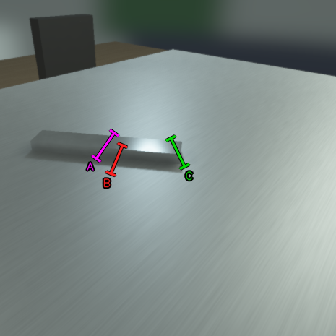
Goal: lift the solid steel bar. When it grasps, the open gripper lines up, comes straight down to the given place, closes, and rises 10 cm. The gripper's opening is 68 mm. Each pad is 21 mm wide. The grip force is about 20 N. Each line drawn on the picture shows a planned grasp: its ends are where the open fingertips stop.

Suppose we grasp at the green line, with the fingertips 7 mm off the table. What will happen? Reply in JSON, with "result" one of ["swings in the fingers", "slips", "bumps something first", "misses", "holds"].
{"result": "swings in the fingers"}
